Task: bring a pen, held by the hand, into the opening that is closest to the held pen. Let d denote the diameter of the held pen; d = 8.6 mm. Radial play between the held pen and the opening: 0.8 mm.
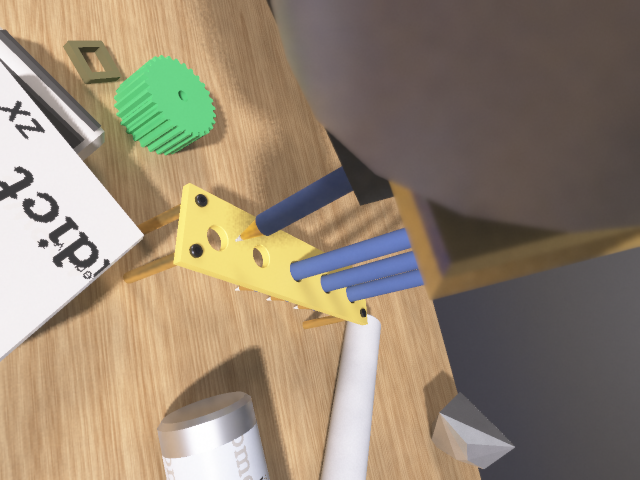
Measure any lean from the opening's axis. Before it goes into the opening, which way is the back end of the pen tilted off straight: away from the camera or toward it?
The back end is tilted 2.8° away from the camera.
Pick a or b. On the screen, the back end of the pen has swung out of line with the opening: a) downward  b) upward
b
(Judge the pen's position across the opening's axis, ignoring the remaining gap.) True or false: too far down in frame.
True
